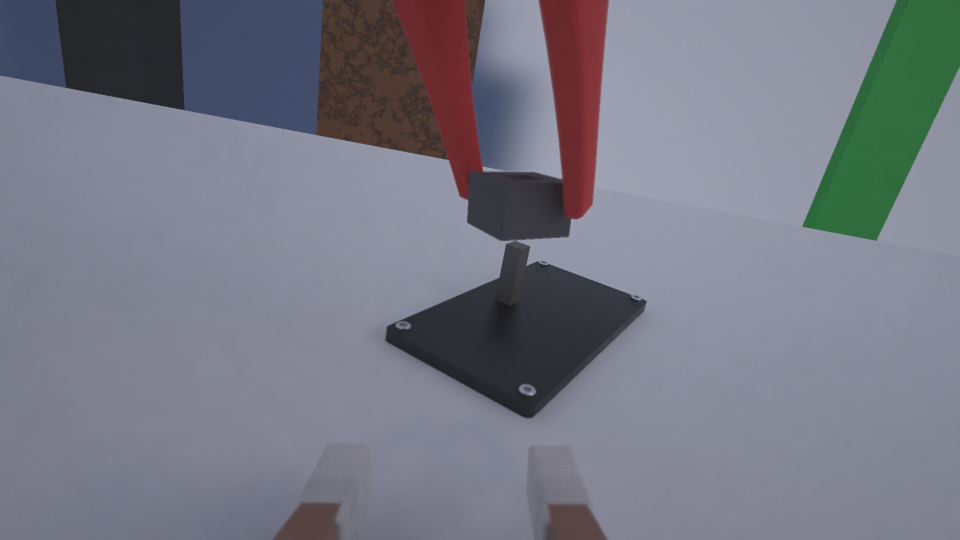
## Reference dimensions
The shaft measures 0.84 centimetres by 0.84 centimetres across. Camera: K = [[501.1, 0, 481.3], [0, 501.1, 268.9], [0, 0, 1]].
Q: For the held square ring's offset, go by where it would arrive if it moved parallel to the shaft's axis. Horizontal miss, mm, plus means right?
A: -1.8 mm
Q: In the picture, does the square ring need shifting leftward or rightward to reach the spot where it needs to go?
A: It needs shifting rightward.
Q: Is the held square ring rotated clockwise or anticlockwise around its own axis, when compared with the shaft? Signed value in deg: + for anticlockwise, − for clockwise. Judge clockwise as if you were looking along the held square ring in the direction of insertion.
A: -31
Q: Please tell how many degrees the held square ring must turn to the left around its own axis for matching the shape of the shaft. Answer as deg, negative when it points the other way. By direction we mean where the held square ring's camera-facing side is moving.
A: -31
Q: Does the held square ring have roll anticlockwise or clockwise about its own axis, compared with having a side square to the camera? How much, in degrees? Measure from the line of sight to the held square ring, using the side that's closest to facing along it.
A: Anticlockwise, 31 deg
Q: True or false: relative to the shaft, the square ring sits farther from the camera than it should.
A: False
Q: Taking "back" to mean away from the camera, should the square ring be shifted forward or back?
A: back
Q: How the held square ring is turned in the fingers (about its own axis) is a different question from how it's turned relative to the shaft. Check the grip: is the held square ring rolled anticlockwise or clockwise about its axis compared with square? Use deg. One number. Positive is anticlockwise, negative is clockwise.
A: -31
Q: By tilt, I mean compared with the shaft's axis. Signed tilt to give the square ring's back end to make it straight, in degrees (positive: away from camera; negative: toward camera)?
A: -3°
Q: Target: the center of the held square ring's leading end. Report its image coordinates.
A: (516, 229)
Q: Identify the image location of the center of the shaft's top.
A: (518, 245)
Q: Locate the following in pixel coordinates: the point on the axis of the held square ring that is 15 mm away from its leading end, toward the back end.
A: (520, 180)
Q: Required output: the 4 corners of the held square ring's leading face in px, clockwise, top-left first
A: (465, 222), (529, 220), (570, 237), (500, 241)
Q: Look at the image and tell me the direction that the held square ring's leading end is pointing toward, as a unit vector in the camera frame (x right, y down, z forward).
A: [-0.06, 0.95, 0.30]
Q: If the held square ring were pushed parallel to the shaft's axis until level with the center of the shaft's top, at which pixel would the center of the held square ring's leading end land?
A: (500, 310)
